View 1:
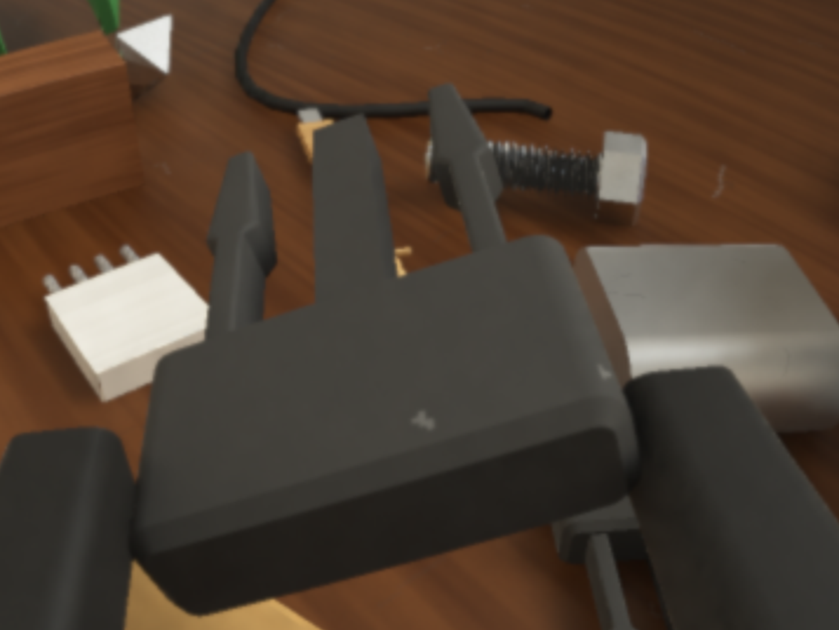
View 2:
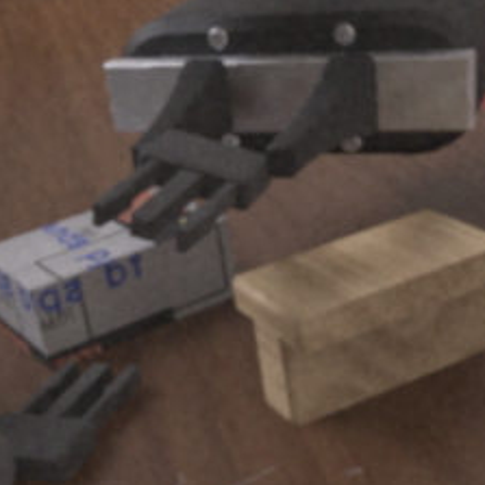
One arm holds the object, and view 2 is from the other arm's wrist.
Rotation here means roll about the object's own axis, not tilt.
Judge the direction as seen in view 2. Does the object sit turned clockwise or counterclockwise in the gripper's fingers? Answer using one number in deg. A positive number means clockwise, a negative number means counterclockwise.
+15
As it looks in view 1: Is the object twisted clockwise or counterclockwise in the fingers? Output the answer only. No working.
counterclockwise
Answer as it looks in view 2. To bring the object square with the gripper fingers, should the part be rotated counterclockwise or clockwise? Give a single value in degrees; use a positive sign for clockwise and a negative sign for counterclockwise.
-15
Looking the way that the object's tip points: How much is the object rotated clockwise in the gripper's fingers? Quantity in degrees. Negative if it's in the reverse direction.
-15
